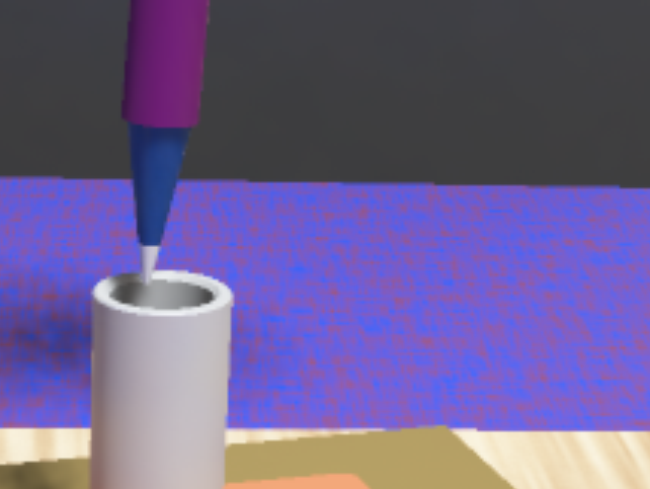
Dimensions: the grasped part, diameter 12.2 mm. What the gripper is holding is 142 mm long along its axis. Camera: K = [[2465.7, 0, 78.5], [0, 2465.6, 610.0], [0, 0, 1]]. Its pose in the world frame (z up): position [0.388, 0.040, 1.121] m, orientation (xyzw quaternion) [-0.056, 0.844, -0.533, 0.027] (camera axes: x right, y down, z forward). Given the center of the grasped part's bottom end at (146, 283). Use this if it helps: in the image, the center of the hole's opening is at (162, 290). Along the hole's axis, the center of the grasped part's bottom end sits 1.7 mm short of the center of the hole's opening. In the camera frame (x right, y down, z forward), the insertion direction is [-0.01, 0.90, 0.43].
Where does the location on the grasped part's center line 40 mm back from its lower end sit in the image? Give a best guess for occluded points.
(166, 32)
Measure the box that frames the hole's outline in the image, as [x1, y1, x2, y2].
[110, 274, 214, 307]
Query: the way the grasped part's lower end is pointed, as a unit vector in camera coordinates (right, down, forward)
[-0.07, 0.92, 0.39]
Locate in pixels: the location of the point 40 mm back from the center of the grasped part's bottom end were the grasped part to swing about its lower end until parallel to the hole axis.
(152, 34)
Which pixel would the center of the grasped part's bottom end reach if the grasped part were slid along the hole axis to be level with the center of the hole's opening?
(145, 293)
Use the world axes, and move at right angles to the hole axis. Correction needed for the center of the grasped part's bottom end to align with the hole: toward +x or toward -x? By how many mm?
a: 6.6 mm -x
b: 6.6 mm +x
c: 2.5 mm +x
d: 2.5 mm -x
d
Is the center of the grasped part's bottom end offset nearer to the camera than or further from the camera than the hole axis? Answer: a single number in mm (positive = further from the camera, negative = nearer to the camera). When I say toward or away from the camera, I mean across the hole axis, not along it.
-1.7
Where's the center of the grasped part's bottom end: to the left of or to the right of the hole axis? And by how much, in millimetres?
Left, 2.7 mm
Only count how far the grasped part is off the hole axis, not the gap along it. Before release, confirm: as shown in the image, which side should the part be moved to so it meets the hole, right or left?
Right
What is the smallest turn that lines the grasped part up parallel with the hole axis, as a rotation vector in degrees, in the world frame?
[-3, 3, 0]
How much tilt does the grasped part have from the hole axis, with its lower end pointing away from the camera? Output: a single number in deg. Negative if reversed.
-3
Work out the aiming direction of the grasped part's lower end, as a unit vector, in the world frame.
[0.05, 0.05, -1.00]
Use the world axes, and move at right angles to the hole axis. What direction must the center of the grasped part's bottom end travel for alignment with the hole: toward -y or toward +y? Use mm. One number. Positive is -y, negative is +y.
1.9
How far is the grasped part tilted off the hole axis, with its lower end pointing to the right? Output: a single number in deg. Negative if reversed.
-3
